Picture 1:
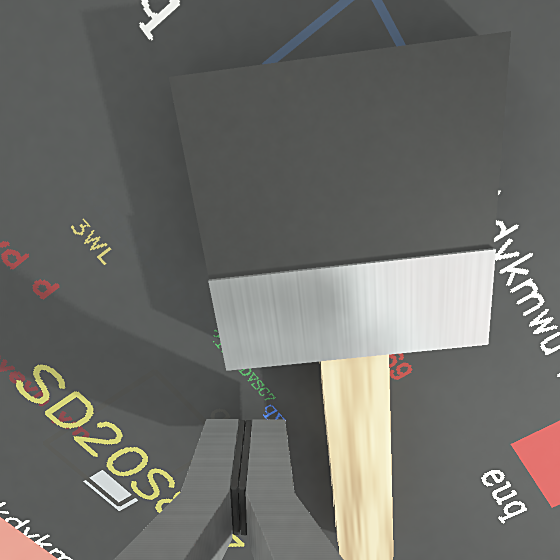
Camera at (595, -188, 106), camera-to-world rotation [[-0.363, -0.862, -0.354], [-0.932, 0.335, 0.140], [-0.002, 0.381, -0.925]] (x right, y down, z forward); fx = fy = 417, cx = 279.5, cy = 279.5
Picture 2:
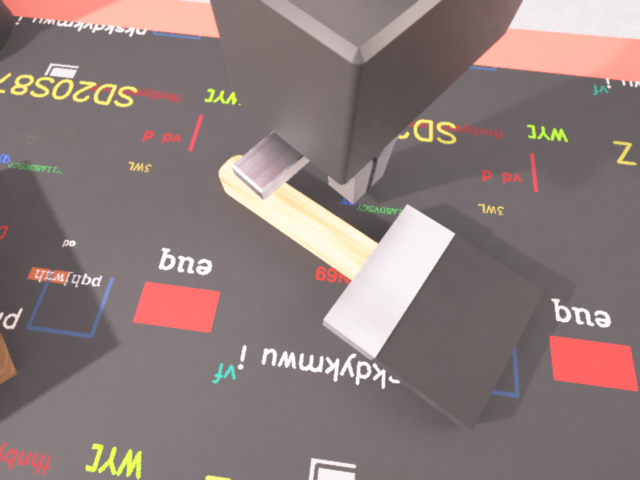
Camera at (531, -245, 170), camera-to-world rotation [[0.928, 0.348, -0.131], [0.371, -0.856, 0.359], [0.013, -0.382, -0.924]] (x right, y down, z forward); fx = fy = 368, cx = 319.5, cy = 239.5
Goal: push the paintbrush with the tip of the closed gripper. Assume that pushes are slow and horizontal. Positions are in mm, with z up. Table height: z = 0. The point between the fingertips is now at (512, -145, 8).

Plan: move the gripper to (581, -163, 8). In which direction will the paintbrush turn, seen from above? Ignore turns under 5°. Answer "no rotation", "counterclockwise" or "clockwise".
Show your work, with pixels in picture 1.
The push goes from (246, 441) to (204, 209).
In picture 1, it goes mostly up.
The center of mass is at (349, 308).
The push's line passes left of the center of mass.
Pushing up, left of the center of mass, turns it clockwise.
Answer: clockwise
